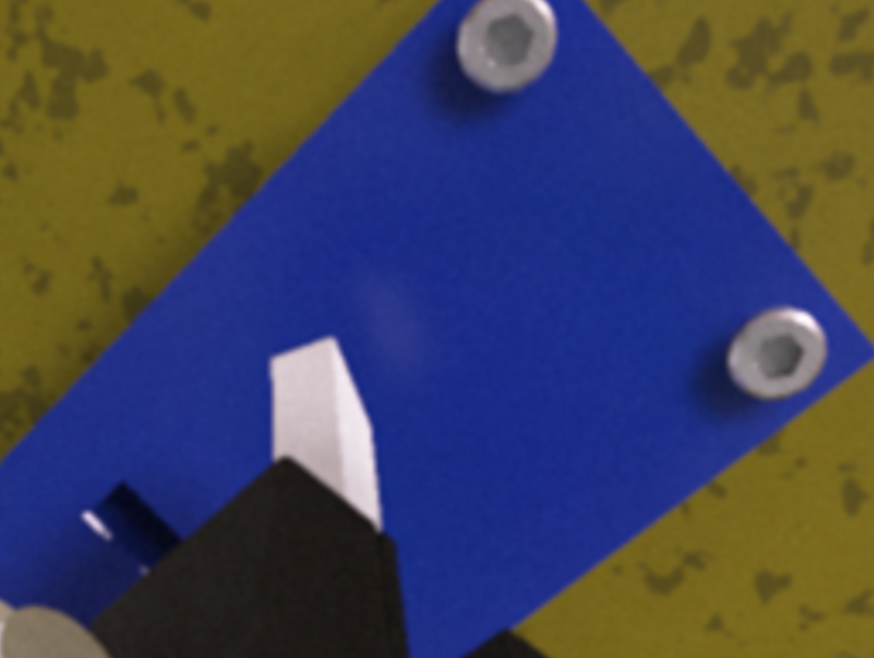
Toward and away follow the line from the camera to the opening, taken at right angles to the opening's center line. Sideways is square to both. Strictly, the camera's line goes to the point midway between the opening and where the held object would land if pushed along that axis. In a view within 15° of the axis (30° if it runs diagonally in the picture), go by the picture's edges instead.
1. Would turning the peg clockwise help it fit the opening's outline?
No.
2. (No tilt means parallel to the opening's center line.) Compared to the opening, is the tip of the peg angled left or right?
Left.
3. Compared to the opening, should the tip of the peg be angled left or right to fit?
Right.
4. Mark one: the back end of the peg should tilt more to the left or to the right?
left
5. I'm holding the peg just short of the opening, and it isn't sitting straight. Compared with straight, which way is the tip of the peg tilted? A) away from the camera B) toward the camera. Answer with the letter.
B
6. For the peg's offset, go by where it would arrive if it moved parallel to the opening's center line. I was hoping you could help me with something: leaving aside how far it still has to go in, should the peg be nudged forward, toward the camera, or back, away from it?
back
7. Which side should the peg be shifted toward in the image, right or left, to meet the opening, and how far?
Left, 7.5 mm
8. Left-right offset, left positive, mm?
-7.5 mm
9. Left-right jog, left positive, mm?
7.5 mm
